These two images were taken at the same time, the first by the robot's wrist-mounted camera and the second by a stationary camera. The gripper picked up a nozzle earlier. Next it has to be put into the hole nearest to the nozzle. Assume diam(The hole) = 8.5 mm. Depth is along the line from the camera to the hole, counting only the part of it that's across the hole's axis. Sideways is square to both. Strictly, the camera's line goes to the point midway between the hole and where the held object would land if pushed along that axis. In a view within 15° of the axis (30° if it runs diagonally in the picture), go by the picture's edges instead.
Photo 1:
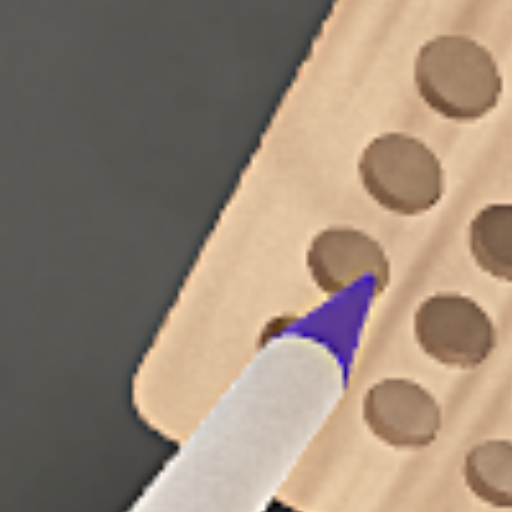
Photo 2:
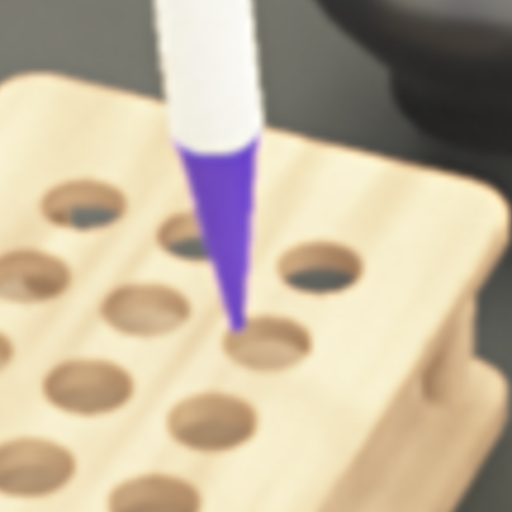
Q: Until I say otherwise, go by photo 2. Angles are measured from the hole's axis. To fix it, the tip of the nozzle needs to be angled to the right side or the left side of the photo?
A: It needs to be angled to the left side.

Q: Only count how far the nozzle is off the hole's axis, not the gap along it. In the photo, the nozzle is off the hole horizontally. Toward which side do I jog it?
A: The right side

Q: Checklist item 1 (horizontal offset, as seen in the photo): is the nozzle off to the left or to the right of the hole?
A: Left
